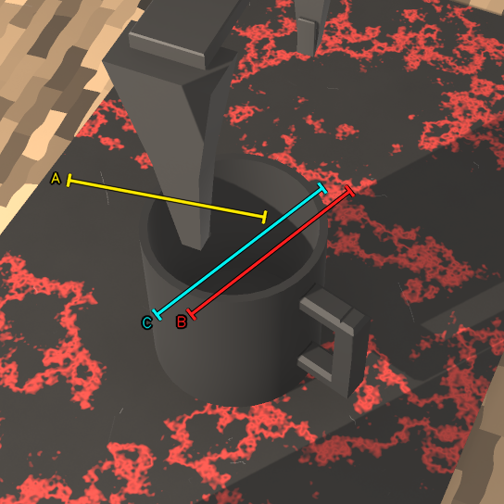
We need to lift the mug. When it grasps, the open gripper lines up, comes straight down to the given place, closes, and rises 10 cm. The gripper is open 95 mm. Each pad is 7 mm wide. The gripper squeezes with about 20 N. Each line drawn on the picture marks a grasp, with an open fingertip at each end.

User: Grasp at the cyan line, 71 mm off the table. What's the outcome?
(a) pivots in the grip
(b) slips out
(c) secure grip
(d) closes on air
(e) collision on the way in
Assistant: c
